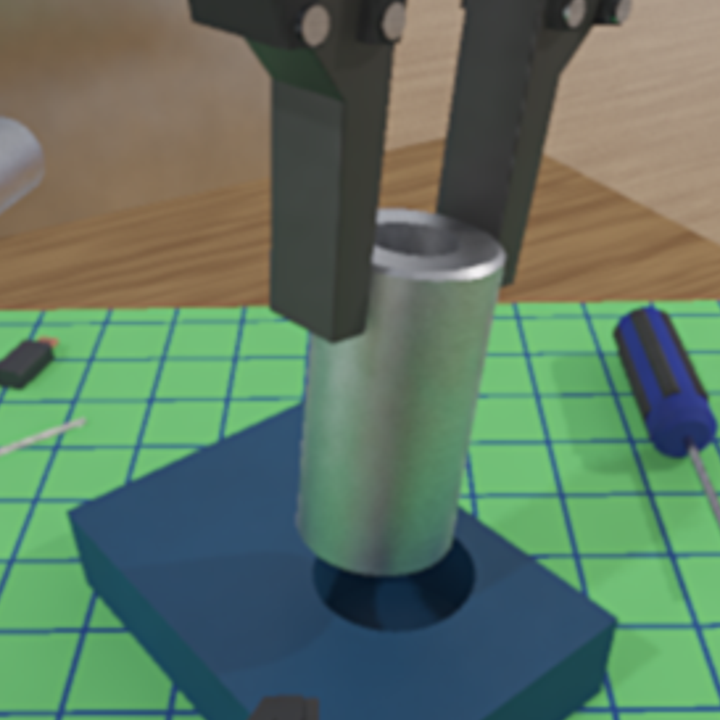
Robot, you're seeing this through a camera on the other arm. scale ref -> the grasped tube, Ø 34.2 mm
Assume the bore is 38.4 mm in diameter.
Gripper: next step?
Tilt the grasped tube's upper end 6.2 degrees to the left and 6.1 degrees nearer to the camera, pivoting on its lower end. Move the grasped tube 4.4 mm to the right and 4.3 mm further from the camera. Then push it straight in.
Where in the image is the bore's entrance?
[393, 571]
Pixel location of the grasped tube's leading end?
[374, 525]
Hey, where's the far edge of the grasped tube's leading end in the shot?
[374, 483]
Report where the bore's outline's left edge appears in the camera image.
[312, 570]
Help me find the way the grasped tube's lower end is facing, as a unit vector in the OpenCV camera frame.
[-0.09, 0.82, 0.57]
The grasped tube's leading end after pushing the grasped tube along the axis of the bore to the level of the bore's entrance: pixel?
[374, 583]
